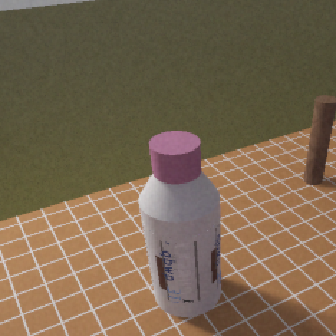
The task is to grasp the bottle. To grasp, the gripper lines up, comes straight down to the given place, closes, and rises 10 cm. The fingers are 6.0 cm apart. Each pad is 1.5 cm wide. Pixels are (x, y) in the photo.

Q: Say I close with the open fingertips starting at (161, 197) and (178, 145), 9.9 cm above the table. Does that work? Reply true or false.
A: true
